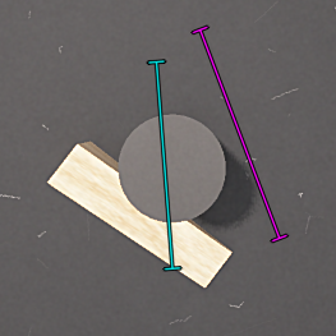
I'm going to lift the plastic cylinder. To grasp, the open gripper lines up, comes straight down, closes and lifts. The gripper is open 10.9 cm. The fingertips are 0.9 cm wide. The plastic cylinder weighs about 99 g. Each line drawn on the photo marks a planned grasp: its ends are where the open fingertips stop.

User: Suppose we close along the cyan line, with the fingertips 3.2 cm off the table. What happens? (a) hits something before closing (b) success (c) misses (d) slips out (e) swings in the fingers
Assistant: b
